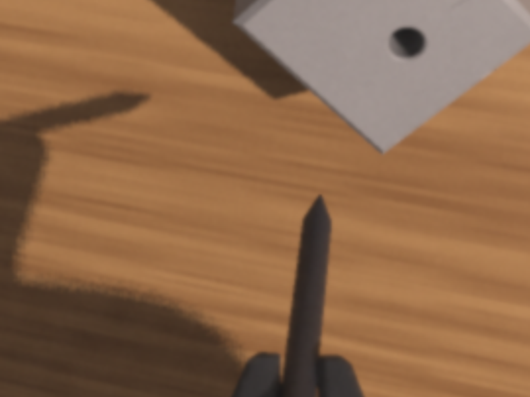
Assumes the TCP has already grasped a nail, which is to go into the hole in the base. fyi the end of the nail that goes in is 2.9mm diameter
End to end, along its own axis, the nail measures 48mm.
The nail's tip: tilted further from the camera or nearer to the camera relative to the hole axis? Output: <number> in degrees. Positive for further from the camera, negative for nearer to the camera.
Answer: 1
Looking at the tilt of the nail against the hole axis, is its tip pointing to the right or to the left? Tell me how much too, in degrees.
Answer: Right, 4°
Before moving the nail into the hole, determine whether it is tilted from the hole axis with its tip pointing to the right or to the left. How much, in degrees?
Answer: Right, 4°
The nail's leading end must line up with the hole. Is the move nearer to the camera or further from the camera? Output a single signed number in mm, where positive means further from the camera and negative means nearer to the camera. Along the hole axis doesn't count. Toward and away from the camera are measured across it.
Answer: -11.0
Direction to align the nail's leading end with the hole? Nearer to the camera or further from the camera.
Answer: Nearer
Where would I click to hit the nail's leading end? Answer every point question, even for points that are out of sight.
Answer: (320, 196)
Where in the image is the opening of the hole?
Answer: (406, 44)
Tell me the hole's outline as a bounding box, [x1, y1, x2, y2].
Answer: [388, 28, 424, 59]
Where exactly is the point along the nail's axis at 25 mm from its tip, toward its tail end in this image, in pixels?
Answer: (299, 381)
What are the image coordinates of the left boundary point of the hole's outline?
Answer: (388, 45)
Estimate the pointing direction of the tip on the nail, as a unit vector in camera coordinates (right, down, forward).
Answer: [0.15, -0.52, 0.84]
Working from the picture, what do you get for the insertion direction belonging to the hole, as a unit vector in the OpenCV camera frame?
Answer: [0.08, -0.53, 0.84]
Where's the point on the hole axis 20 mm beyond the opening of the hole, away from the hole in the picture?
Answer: (421, 158)
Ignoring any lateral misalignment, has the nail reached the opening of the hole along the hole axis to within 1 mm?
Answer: No
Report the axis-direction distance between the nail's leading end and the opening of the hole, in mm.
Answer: 10.0 mm
